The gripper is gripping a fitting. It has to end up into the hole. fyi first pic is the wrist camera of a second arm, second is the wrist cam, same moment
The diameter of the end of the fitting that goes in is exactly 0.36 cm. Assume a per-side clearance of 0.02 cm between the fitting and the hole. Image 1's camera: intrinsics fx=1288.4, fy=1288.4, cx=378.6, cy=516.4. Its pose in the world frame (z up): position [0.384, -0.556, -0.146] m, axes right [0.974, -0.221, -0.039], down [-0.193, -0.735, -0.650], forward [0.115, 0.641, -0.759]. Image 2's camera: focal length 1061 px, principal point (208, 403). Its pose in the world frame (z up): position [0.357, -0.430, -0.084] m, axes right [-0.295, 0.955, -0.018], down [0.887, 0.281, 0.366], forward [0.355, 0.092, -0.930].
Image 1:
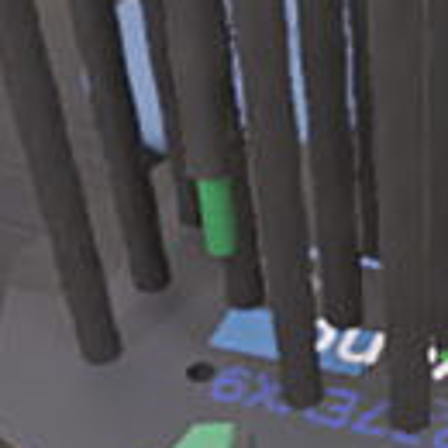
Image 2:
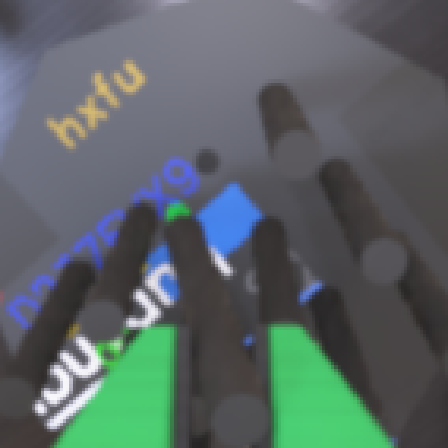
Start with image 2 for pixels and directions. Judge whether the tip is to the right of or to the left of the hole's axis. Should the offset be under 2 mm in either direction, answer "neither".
Left
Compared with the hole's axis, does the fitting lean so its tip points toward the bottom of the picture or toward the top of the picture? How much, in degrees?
4° up
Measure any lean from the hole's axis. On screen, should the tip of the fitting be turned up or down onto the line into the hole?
down
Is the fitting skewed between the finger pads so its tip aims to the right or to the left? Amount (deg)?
7° left
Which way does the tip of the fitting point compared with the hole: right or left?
Left
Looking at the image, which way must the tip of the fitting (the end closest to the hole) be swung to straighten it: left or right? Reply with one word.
right
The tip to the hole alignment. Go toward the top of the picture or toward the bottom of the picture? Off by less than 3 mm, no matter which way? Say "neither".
Up
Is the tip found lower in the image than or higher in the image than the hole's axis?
Lower
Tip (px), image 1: (222, 248)
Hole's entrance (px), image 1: (200, 372)
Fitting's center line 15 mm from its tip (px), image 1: (206, 130)
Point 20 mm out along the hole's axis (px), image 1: (177, 252)
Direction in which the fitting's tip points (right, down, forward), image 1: [0.04, 0.75, 0.66]
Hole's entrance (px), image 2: (207, 161)
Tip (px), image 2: (178, 214)
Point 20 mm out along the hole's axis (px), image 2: (204, 182)
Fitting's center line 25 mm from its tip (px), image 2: (194, 267)
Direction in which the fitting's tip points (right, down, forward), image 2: [-0.11, -0.43, 0.90]
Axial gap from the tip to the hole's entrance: 21.3 mm
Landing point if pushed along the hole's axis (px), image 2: (183, 188)
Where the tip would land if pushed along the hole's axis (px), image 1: (243, 377)
